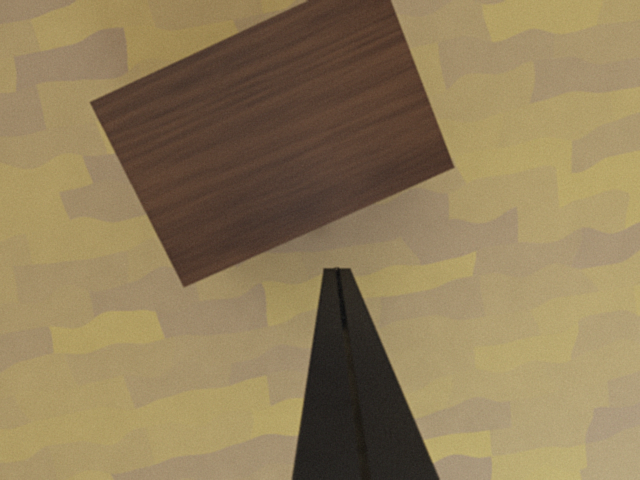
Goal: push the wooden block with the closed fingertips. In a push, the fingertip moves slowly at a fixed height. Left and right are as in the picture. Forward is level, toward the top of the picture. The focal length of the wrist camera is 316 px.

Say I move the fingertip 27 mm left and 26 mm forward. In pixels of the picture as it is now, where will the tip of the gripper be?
(270, 209)

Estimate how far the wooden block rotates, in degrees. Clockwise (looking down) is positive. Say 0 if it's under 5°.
15
